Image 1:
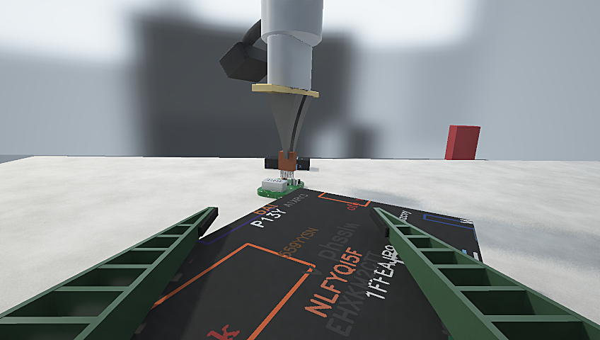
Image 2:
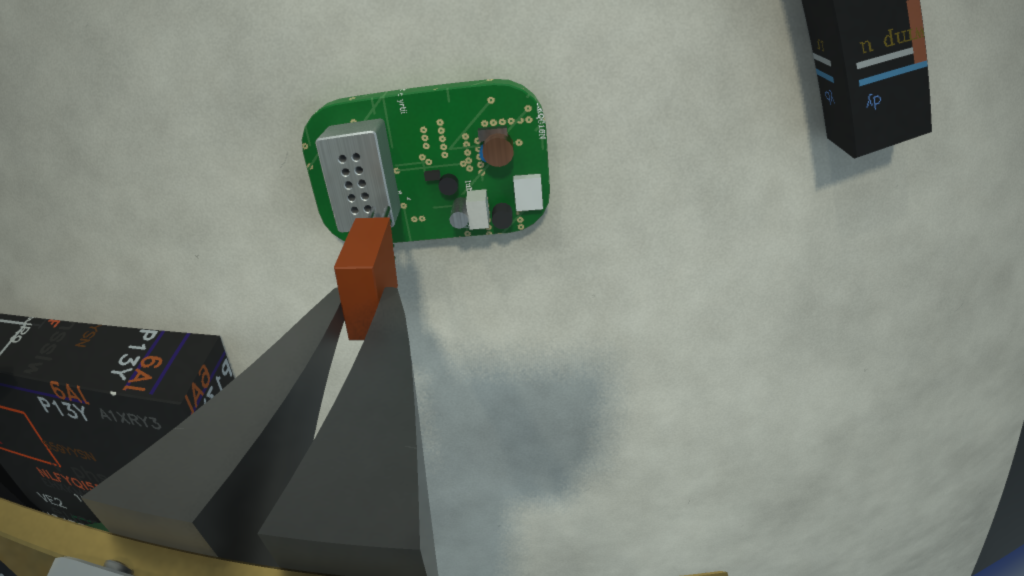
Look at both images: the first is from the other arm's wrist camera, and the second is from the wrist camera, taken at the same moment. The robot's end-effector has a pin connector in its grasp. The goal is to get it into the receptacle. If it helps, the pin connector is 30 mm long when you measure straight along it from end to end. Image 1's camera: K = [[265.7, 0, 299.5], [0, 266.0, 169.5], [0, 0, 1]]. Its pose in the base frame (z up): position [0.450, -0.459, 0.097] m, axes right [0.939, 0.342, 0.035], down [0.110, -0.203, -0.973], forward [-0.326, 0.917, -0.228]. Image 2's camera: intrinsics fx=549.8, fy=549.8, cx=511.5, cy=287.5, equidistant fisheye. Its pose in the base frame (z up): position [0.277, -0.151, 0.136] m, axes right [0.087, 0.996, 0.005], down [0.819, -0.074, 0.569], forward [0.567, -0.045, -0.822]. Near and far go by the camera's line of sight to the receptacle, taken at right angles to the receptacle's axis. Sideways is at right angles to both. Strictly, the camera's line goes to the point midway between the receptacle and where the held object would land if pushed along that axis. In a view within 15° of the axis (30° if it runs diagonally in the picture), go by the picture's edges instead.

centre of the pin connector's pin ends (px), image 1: (286, 177)
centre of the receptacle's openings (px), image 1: (274, 180)
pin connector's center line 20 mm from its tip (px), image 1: (287, 160)
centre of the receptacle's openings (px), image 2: (355, 184)
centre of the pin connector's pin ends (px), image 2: (383, 233)
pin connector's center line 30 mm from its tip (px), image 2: (359, 305)
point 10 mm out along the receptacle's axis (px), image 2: (344, 202)
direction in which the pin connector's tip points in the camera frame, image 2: [-0.03, -0.57, 0.82]
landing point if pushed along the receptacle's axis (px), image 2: (386, 227)
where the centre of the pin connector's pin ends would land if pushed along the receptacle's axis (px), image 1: (286, 180)
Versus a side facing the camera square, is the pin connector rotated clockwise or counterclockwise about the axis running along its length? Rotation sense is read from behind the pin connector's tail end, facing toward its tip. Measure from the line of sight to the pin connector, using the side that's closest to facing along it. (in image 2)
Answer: counterclockwise
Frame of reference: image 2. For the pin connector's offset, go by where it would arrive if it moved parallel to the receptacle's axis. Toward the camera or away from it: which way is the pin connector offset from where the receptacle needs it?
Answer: Away
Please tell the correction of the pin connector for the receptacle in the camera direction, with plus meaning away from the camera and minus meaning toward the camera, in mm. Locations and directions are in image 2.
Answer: -7.1 mm
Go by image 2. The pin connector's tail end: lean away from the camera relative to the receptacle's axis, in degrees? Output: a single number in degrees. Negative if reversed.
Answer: -1
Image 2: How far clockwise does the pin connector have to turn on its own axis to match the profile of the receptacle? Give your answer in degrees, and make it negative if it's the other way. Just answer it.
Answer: -6
